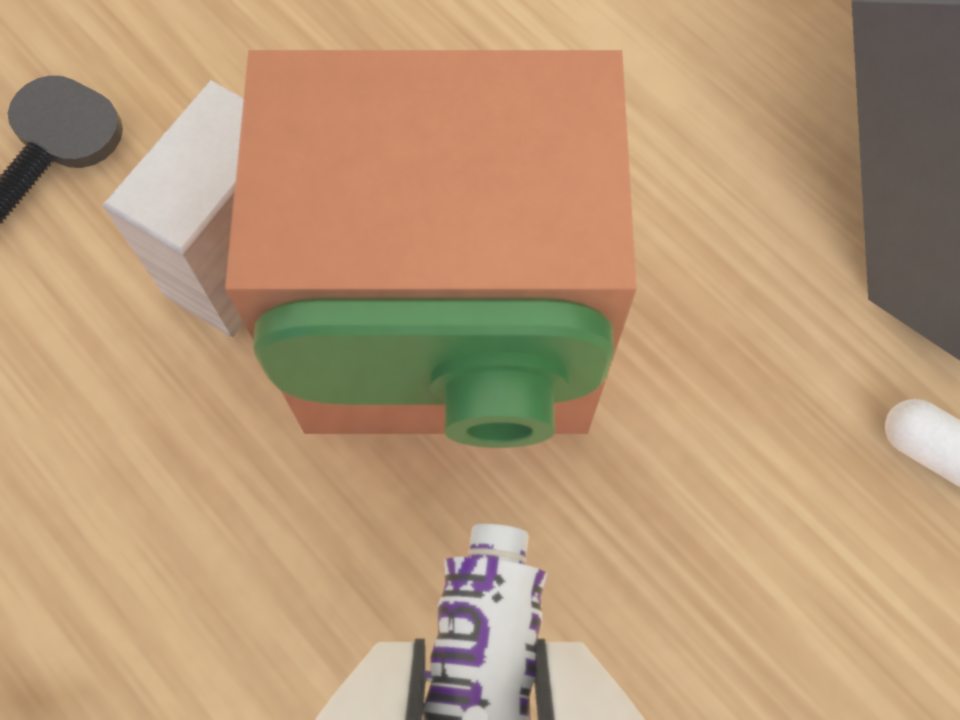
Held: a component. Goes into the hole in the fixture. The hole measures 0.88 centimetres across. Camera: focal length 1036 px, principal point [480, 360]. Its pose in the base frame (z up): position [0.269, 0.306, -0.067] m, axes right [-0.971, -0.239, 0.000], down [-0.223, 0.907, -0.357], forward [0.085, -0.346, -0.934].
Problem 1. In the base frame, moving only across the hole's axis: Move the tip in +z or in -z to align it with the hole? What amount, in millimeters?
+z, 7 mm

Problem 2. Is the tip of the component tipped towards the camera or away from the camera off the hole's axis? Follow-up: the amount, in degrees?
towards, 1°

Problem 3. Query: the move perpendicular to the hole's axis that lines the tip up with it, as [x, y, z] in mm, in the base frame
[0.2, 0.0, 7.2]

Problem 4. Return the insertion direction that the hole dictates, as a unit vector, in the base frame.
[0.24, -0.97, 0.00]

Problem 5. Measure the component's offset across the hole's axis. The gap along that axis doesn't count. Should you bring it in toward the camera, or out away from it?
In toward the camera

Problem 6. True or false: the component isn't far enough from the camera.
False

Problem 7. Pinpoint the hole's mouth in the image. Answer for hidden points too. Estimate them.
[499, 432]

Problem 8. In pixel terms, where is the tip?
[500, 529]

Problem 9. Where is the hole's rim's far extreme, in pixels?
[499, 442]

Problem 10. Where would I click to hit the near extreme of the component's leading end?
[500, 524]

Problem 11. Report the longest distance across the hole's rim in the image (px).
66 px

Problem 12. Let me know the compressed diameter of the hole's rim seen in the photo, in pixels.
19 px

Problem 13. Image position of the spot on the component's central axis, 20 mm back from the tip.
[481, 683]

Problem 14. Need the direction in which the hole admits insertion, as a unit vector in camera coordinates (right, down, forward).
[0.00, -0.93, 0.36]

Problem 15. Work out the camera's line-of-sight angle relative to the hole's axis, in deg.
73°

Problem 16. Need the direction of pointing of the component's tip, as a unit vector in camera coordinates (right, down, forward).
[0.13, -0.93, 0.33]

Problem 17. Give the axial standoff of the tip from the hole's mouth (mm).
12 mm

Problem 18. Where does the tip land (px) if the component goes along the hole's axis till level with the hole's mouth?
[499, 447]
